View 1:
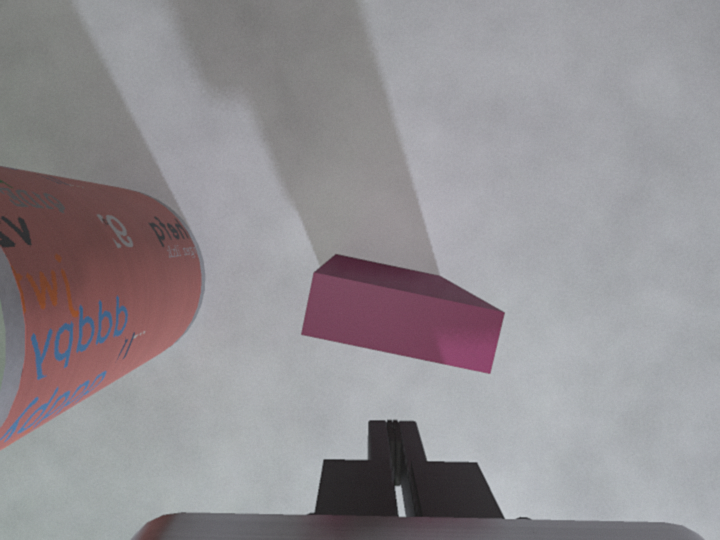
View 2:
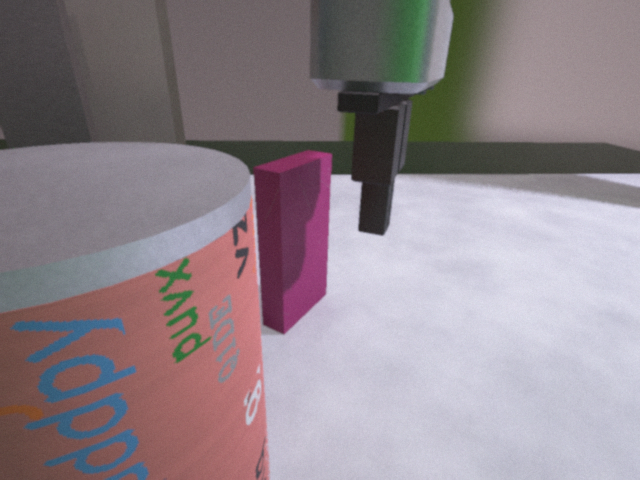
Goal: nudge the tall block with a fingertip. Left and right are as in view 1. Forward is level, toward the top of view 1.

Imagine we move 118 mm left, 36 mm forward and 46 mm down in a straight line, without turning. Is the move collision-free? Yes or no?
No
